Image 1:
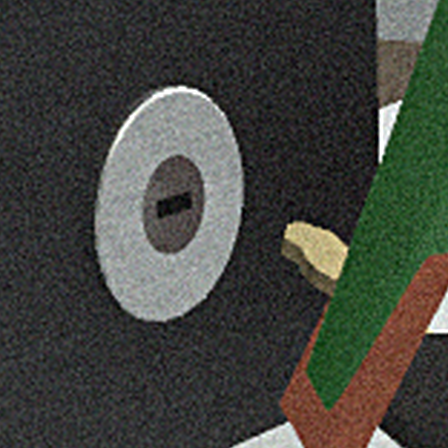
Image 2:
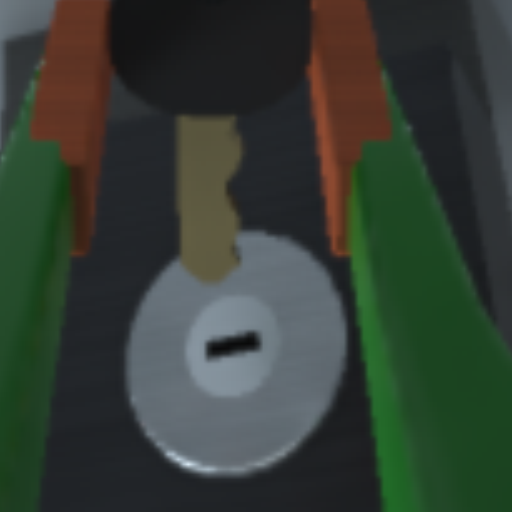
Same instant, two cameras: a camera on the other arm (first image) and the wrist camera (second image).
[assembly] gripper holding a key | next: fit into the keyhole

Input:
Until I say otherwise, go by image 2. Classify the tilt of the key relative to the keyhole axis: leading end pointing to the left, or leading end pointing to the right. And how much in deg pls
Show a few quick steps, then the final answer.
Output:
Leading end at (210, 275)
30 mm back along its center line: (210, 87)
If it were straight, that would be at (113, 173)
The difference has a component of 84.3 px to the right
At about 8.45 px/mm, that's 84.3 / 8.45 = 10.0 mm
Its back end leans asin(10.0 / 30) = 19° that way, so its leading end points to the left
Answer: Left, 19°

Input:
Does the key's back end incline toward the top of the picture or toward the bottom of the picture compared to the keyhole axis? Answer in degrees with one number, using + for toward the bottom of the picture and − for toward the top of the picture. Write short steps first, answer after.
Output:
Leading end at (210, 275)
30 mm back along its center line: (210, 87)
If it were straight, that would be at (113, 173)
The difference has a component of 85.7 px toward the top of the picture
At about 8.35 px/mm, that's 85.7 / 8.35 = 10.3 mm
Its back end leans asin(10.3 / 30) = 20° that way, so its leading end points toward the bottom of the picture
Answer: -20

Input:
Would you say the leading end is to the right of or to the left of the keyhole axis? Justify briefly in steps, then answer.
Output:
Leading end at (210, 275), keyhole at (233, 345)
Gap along the axis ≈ 24.7 mm
Pushed straight in, it lands at (276, 344)
Its miss has a component of 44.1 px to the right
Scale that way ≈ 7.14 px/mm
Offset = 44.1 / 7.14 = 6.2 mm
Answer: Right

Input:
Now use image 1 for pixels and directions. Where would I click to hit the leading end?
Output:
(293, 231)

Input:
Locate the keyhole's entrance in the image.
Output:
(173, 204)

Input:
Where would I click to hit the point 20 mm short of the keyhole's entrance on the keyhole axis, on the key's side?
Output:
(292, 224)

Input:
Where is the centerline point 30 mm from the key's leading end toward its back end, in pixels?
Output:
(422, 360)

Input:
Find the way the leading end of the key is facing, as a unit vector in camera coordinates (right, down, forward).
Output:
[-0.48, -0.35, 0.81]

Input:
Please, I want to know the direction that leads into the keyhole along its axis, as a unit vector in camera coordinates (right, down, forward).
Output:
[-0.79, -0.01, 0.62]

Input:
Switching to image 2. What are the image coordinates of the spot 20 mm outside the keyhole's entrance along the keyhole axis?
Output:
(178, 291)

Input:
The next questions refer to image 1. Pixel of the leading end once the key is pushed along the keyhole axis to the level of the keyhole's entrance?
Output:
(144, 206)

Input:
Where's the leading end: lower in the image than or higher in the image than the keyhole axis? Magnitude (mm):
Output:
Lower, 0.8 mm

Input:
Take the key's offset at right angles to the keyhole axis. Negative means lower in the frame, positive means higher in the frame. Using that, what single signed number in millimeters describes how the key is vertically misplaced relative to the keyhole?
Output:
-0.8 mm
